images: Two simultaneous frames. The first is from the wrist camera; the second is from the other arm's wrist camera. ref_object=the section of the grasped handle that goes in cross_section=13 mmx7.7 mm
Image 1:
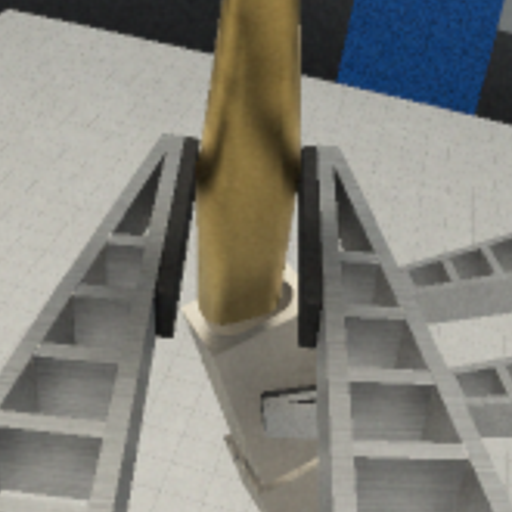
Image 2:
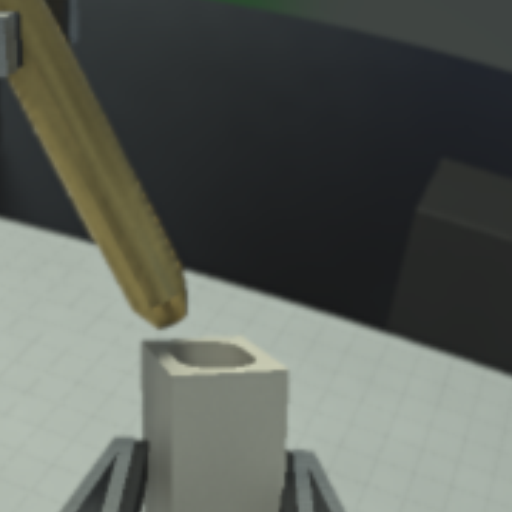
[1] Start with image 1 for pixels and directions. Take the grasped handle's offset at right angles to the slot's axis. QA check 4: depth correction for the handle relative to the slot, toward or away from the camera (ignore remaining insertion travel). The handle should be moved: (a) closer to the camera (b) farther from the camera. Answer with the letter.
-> b
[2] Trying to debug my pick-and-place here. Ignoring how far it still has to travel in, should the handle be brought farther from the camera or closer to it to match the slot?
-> Farther
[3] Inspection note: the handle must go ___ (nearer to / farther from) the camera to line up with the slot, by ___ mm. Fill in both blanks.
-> Farther from, 5 mm
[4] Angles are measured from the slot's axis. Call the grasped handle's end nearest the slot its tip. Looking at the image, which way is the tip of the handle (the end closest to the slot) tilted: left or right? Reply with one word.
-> left
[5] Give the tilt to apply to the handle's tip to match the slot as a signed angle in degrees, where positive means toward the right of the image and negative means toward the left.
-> +9°
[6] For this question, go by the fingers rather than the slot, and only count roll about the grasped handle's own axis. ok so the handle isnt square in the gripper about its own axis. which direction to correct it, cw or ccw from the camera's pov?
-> cw
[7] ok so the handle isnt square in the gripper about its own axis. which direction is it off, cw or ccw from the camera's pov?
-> ccw
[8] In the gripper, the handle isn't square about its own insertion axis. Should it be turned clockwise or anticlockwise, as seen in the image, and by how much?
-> clockwise, 21°
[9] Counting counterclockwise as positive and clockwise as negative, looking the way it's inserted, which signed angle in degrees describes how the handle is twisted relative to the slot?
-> -10°
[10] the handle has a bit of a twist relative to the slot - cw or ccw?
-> cw
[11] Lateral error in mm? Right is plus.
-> -2 mm
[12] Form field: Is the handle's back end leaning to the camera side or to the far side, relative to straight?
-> The back end leans 26° to the camera side.
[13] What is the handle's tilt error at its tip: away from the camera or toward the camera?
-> The tip is off by 26° away from the camera.
